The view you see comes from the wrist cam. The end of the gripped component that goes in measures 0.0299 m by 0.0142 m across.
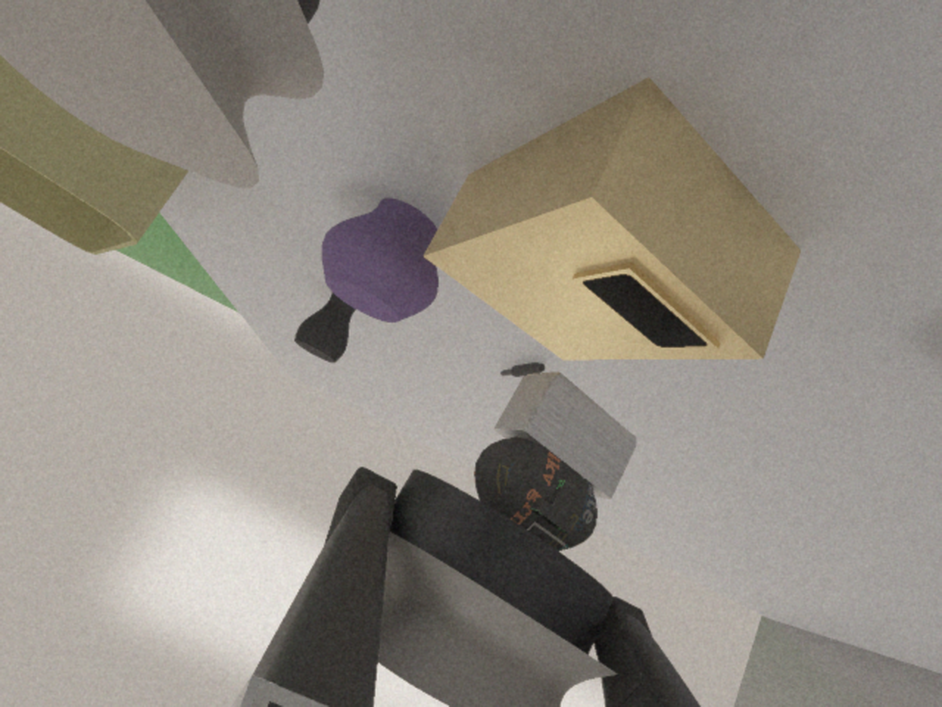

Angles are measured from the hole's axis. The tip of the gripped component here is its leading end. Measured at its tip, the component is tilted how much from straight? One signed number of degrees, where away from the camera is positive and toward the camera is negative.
+5°
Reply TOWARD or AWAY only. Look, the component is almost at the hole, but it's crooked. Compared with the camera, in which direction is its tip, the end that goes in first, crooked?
AWAY
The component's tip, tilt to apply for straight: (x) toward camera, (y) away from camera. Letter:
x
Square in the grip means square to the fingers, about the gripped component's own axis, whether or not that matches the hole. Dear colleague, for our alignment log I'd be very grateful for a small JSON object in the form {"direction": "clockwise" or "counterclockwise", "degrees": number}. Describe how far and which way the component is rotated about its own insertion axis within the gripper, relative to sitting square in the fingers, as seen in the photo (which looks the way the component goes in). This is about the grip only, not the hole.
{"direction": "clockwise", "degrees": 10}
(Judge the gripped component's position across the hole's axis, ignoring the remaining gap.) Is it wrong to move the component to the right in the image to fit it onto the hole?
No
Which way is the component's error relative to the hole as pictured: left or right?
Left
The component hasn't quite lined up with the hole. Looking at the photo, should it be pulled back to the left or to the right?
It should be pulled back to the right.
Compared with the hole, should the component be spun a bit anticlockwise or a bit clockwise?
clockwise
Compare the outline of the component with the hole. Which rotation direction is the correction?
Clockwise
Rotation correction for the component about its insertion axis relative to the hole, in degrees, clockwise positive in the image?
+4
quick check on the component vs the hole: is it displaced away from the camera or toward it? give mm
away from the camera, 6.1 mm
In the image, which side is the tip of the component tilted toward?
Right
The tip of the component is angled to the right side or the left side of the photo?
It is angled to the right side.
